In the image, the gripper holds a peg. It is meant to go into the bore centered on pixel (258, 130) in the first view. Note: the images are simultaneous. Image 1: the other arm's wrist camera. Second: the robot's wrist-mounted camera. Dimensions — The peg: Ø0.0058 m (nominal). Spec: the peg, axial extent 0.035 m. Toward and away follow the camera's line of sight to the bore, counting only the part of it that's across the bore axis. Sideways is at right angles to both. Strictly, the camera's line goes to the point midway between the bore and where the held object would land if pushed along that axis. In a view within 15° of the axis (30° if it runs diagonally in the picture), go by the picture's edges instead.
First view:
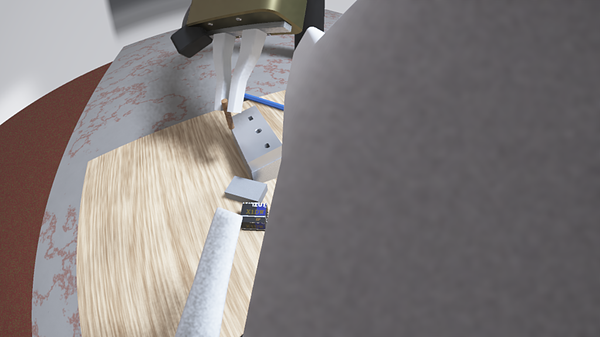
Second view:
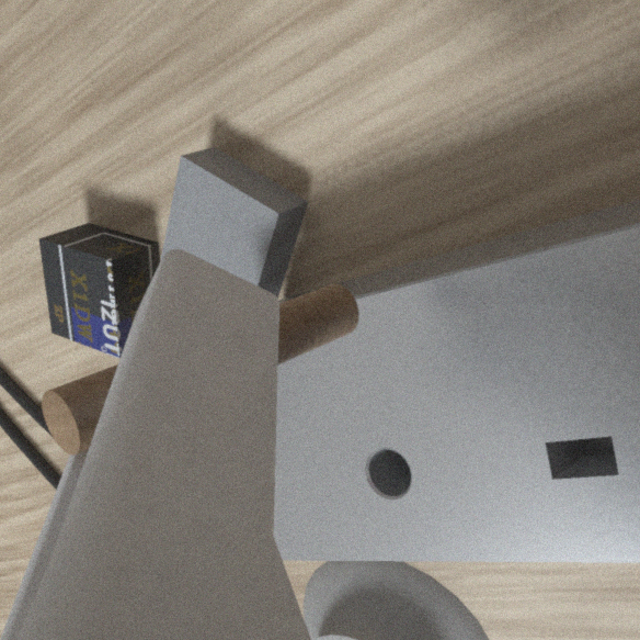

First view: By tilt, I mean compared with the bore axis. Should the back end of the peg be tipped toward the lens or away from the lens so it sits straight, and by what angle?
Away from the lens, 11°
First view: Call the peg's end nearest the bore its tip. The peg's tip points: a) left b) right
a
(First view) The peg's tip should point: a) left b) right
b
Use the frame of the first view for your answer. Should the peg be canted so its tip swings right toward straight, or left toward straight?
Right
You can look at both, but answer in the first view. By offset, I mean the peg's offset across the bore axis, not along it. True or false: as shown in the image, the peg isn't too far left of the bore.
False
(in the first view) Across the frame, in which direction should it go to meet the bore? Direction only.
right
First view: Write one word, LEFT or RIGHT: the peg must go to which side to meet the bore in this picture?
RIGHT
